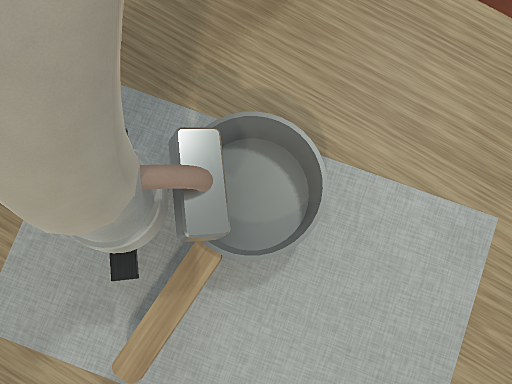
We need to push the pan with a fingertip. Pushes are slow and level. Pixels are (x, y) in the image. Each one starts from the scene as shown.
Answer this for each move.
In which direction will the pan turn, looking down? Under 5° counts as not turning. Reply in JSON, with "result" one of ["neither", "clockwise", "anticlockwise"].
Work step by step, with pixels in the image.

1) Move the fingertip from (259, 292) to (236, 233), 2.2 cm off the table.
Center of mass: (244, 201)
Looking along the push, its line passes 1.5 cm left of the center of mass.
Pushing on the left turns it clockwise.
Answer: {"result": "clockwise"}

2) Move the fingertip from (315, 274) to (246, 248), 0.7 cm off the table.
Center of mass: (244, 201)
Looking along the push, its line passes 3.2 cm left of the center of mass.
Pushing on the left turns it clockwise.
Answer: {"result": "clockwise"}

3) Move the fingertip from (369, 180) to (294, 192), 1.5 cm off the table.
Center of mass: (244, 201)
Looking along the push, its line passes 0.2 cm right of the center of mass.
That leaves almost no lever to turn it.
Answer: {"result": "neither"}

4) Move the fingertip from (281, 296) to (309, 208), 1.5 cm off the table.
Center of mass: (244, 201)
Looking along the push, its line passes 4.9 cm right of the center of mass.
Pushing on the right turns it counterclockwise.
Answer: {"result": "anticlockwise"}

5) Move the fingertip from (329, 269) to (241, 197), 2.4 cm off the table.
Center of mass: (244, 201)
The line of the push goes through the center of mass.
That leaves almost no lever to turn it.
Answer: {"result": "neither"}
